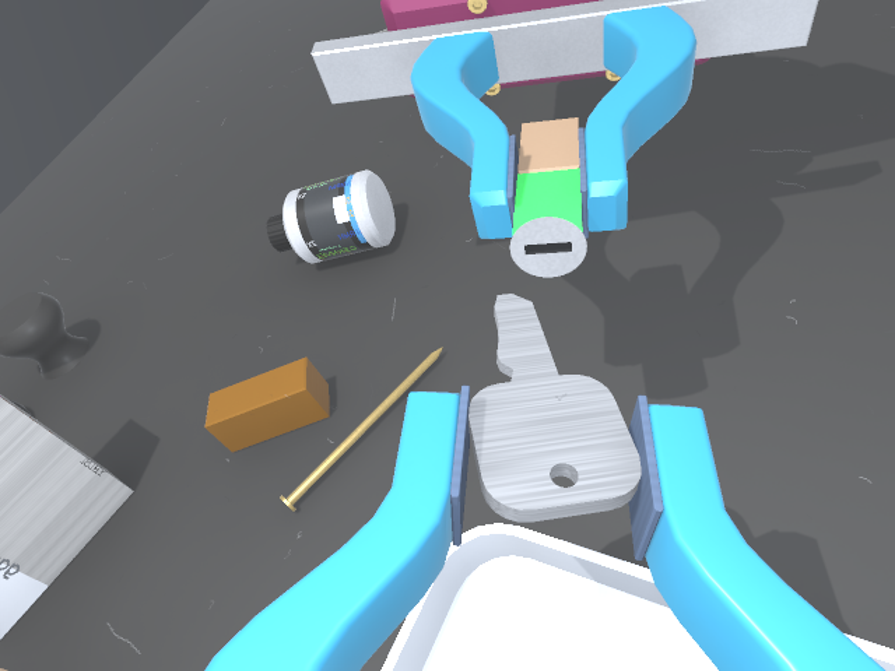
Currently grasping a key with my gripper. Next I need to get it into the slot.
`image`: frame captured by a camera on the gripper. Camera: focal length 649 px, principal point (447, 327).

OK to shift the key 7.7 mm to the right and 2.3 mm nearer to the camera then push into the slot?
No. Tilt the key's rear end 15° to the left, pivoting on its tip. Turn it 9° anticlockwise, as seen from its rear end. Then make that move, and slide it straight in.
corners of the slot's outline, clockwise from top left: (524, 245), (571, 241), (572, 251), (525, 254)
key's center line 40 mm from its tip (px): (563, 481)
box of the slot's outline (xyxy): [524, 241, 572, 254]
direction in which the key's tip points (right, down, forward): [-0.15, -0.68, 0.72]
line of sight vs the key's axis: 43°
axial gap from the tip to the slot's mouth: 12.8 mm
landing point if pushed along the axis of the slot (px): (508, 255)
